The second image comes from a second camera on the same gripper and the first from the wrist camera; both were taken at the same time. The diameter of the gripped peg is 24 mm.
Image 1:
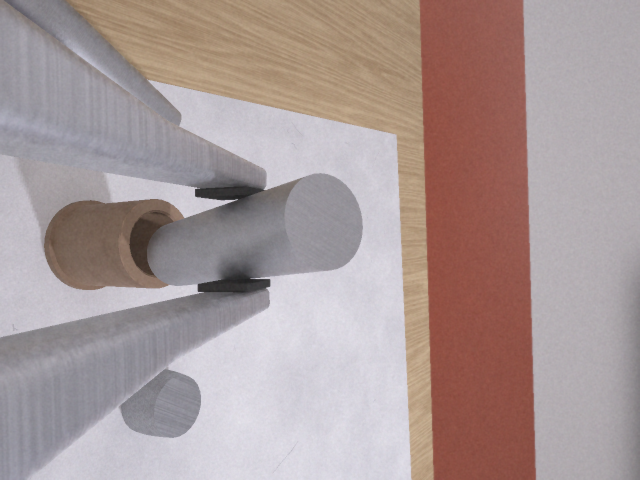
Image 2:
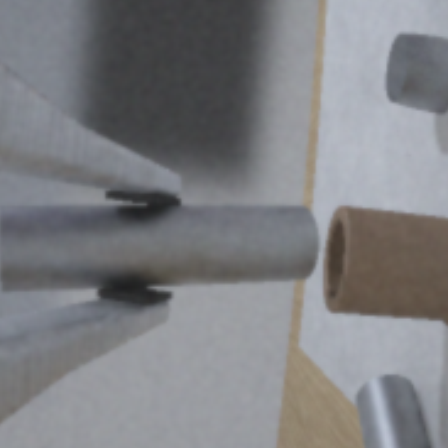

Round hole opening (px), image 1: (158, 243)
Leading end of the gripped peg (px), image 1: (178, 254)
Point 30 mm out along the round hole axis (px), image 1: (213, 242)
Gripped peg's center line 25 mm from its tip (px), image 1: (206, 247)
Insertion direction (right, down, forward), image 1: [-0.82, 0.02, 0.57]
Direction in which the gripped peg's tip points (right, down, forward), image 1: [-0.60, 0.11, 0.79]
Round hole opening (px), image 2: (334, 258)
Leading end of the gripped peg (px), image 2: (300, 242)
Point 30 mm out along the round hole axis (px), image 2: (242, 250)
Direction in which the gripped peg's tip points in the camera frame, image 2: [0.94, -0.02, 0.35]
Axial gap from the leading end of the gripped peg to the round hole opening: 0.0115 m
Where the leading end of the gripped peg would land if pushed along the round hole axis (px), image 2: (335, 246)
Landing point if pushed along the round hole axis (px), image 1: (158, 254)
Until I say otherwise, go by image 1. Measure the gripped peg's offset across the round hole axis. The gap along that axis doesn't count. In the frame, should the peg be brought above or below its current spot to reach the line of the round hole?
Above
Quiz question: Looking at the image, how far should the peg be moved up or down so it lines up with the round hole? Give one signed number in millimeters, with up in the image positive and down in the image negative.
+4.1 mm
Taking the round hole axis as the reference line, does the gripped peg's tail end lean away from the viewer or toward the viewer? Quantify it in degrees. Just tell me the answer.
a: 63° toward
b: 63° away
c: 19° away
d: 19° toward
d
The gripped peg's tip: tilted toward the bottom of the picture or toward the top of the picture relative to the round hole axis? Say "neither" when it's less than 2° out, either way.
Down
